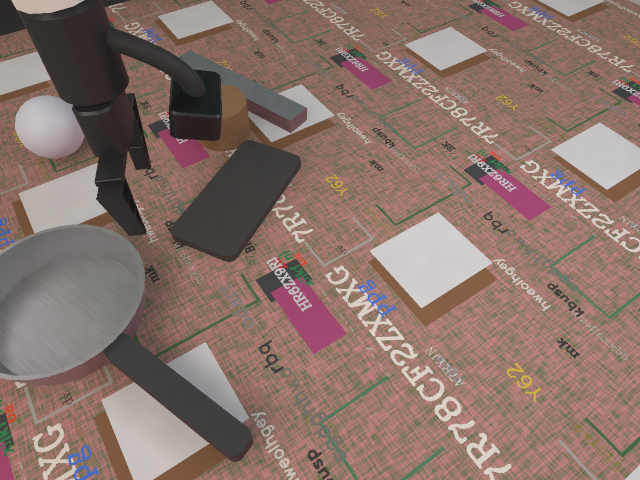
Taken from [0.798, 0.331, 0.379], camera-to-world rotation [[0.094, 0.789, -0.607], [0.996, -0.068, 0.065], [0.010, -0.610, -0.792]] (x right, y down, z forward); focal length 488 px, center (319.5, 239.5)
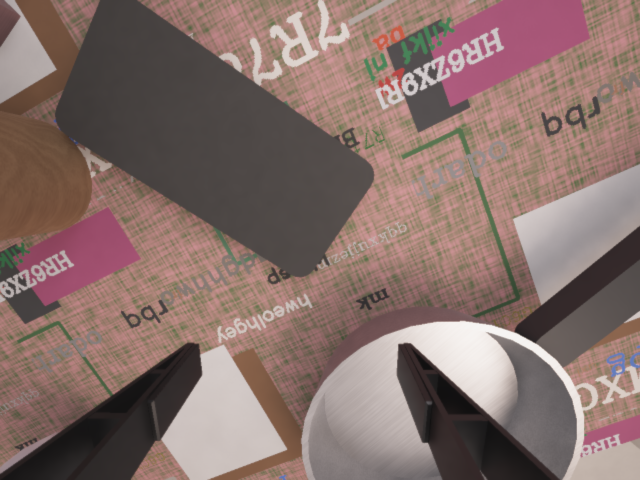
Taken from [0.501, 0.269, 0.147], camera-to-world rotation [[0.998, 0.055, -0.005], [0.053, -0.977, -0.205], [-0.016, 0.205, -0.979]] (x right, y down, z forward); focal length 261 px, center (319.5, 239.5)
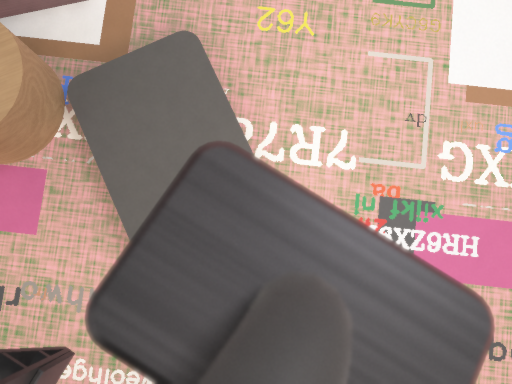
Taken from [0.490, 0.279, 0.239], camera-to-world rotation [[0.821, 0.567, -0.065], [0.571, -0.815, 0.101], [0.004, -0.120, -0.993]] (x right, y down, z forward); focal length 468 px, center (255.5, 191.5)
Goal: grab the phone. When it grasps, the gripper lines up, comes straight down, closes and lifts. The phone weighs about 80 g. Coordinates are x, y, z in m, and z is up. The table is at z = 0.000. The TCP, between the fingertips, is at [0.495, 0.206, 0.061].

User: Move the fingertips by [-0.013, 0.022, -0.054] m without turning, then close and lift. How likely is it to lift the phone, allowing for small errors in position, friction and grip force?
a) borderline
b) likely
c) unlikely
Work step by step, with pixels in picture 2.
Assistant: Open fingertips: [221, 260] and [352, 259]
Their height above the table: 0.007 m
Way in: clear.
The fingers overlap it by 0.002 m from their tips.
They meet a corner or a slope.
That's too steep for friction to hold.
Answer: c
